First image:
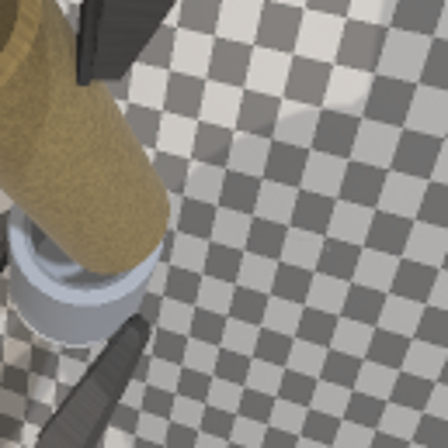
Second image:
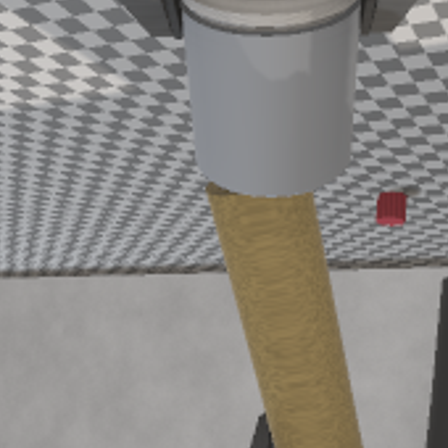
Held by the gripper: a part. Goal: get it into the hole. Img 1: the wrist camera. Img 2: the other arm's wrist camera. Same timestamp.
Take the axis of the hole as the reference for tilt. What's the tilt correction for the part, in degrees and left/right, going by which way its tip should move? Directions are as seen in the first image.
19° left
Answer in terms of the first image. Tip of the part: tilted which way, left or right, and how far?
19° to the right
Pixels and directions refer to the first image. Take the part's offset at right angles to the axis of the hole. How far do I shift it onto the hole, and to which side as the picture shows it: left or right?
4.5 mm to the left
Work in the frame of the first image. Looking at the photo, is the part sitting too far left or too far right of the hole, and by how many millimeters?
Too far right, 4.5 mm
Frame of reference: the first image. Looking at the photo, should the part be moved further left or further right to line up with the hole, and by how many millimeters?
Further left, 4.5 mm
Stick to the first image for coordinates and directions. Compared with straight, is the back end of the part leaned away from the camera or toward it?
Toward the camera
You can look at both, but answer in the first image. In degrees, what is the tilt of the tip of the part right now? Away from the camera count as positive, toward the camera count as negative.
+7°
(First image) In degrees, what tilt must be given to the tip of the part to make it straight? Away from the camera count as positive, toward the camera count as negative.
-7°
